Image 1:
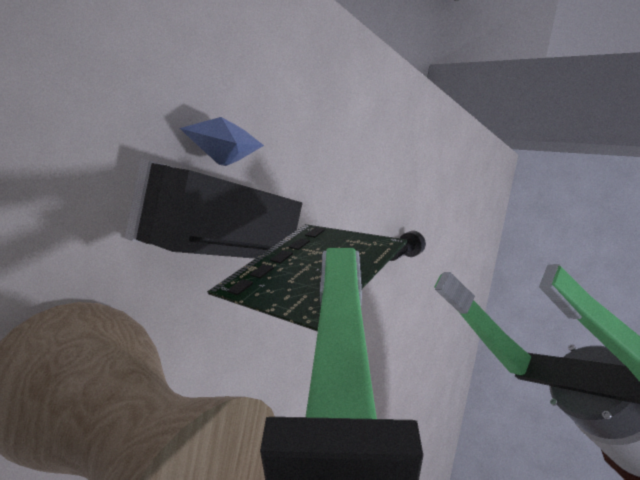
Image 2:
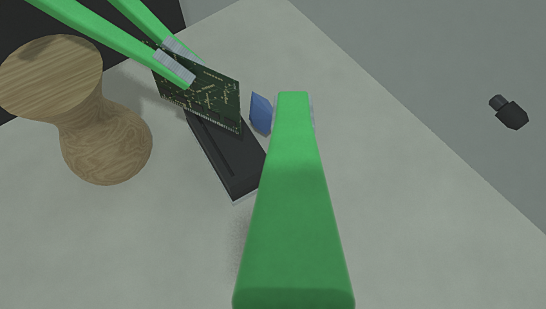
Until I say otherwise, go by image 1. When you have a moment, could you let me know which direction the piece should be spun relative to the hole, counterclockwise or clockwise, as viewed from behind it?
Clockwise

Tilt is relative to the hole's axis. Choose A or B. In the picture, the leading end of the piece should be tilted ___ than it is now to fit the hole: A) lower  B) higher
B

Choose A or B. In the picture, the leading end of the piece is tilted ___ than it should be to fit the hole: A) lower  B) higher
A

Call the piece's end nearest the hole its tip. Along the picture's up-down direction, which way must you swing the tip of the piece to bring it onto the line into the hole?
Upward

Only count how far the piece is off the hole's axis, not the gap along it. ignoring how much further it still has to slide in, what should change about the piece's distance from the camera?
make it farther
